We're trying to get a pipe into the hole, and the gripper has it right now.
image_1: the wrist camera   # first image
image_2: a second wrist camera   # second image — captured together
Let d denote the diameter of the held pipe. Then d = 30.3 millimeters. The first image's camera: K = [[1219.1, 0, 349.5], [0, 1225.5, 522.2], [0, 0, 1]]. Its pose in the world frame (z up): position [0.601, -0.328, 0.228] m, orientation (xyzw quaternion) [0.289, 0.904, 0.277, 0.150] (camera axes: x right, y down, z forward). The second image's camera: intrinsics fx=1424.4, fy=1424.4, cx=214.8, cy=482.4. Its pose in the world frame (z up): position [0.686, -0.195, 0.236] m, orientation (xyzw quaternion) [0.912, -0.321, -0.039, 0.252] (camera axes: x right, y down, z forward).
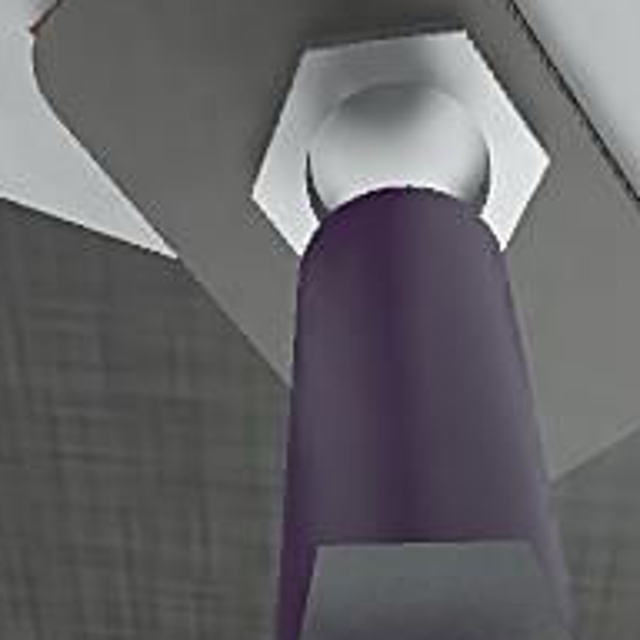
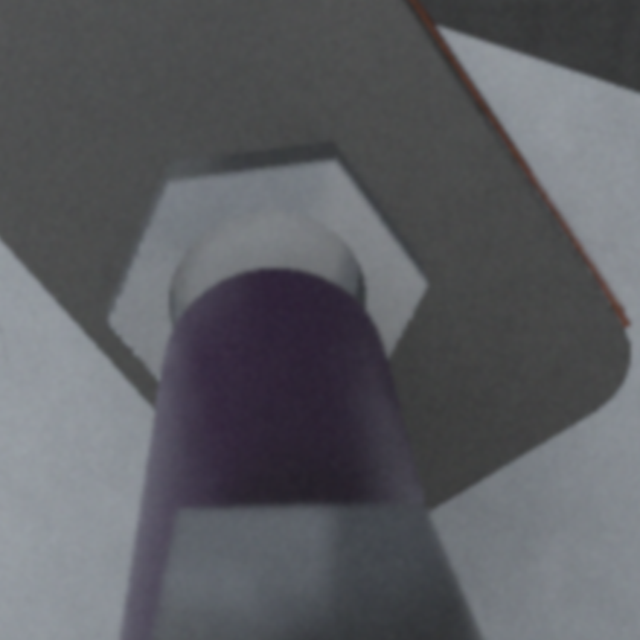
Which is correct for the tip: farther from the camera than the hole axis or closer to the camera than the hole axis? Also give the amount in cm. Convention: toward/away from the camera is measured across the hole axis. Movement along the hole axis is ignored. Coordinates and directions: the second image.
0.52 cm closer
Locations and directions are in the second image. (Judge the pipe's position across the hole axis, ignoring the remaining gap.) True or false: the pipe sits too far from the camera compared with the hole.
False
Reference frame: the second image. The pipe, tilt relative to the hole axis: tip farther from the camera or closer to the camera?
farther
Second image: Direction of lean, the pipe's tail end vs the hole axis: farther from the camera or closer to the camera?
closer
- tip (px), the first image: (402, 283)
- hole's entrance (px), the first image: (398, 178)
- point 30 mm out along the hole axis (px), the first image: (398, 241)
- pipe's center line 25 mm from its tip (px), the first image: (408, 379)
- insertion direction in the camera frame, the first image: [0.03, -0.54, 0.84]
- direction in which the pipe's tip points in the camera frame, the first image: [0.00, -0.65, 0.76]
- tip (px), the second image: (274, 376)
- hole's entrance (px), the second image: (267, 304)
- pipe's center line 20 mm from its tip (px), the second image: (277, 435)
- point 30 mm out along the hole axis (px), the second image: (276, 399)
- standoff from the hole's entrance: 3.31 cm
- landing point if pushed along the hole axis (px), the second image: (264, 274)
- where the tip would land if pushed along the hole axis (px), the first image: (400, 208)
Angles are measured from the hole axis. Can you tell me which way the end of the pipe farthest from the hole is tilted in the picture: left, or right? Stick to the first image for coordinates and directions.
Right
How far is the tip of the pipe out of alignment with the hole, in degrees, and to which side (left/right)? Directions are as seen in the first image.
2 degrees, left
